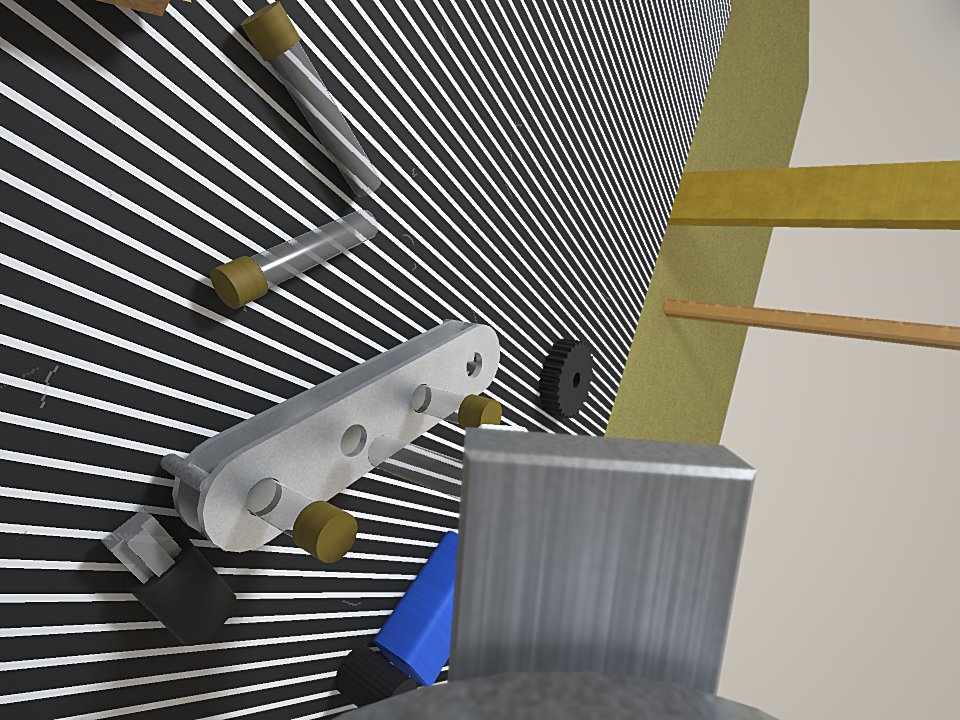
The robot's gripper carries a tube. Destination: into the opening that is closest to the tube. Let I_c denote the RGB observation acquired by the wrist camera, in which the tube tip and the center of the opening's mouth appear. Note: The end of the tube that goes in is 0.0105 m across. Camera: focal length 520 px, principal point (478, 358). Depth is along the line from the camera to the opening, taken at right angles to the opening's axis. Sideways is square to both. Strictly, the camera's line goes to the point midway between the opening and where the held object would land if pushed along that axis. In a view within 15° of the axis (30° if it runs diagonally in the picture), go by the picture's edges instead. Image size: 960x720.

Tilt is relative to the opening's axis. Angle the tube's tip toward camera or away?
away

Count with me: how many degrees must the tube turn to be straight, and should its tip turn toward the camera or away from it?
2 degrees, away from the camera.

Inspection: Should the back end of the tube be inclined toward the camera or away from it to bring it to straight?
The back end should be inclined 2° toward the camera.
